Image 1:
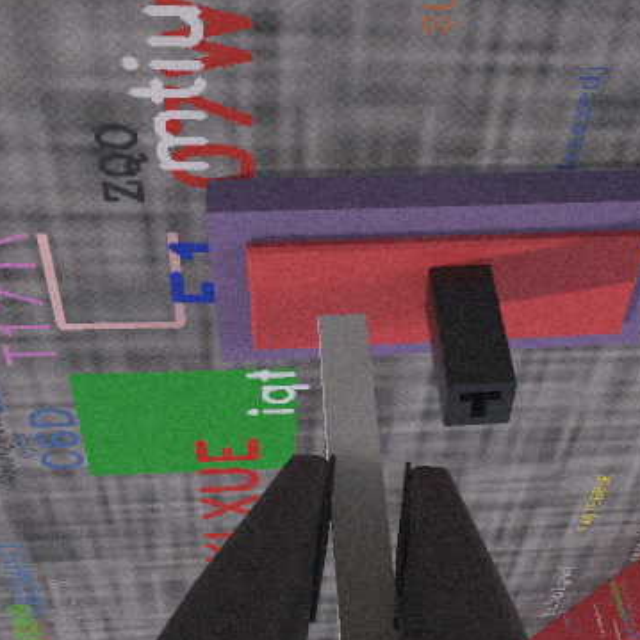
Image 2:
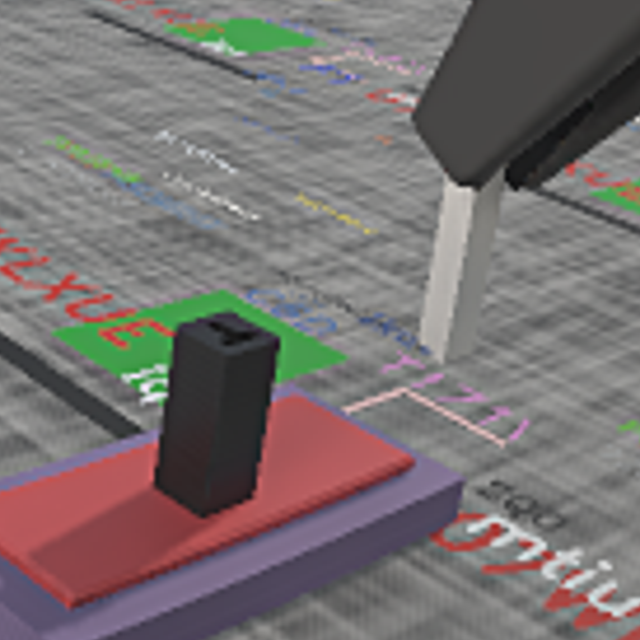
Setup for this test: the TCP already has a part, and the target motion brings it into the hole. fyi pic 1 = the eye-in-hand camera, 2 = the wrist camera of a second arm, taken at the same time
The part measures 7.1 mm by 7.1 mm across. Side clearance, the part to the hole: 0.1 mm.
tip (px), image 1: (341, 329)
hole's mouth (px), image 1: (479, 404)
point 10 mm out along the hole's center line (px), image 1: (488, 453)
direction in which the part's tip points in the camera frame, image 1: [-0.12, -0.72, 0.68]
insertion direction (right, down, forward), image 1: [-0.11, -0.72, 0.68]
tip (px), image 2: (439, 349)
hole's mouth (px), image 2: (228, 332)
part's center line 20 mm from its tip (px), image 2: (463, 226)
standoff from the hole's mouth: 0.2 mm
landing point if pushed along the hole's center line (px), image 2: (439, 350)
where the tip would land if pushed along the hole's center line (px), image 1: (341, 328)

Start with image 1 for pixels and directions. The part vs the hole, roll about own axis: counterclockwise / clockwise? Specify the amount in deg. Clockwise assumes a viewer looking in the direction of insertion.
clockwise, 1.4 degrees

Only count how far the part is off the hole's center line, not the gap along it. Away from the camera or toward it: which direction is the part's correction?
Away from the camera.

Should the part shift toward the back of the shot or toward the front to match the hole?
Toward the back

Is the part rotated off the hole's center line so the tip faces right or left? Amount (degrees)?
left, 0.3 degrees

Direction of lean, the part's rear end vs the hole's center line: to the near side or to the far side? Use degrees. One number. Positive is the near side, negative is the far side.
-0.1
